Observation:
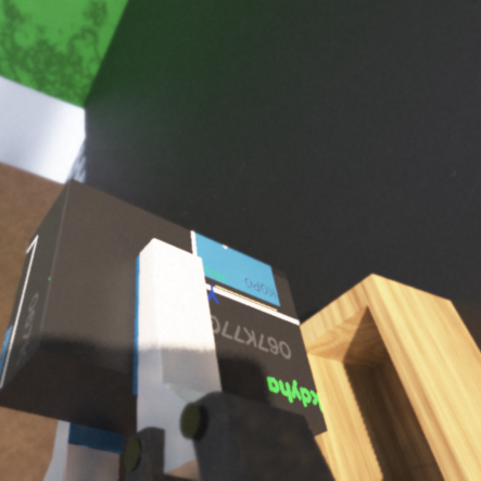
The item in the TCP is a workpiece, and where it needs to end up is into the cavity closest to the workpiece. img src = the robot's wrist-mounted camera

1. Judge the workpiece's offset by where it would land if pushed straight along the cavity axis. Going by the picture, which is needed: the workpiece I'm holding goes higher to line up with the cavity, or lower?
lower
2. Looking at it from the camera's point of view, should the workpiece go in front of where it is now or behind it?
front
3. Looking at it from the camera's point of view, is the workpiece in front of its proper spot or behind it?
behind
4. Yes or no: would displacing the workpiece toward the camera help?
Yes
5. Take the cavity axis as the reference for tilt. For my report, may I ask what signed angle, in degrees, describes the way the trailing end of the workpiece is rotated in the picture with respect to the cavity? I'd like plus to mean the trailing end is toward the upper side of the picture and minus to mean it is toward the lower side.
+5°
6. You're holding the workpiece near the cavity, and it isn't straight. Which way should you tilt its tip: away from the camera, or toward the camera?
toward
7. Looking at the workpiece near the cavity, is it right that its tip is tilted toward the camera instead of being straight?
No
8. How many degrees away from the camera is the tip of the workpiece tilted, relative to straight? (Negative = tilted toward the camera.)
2°
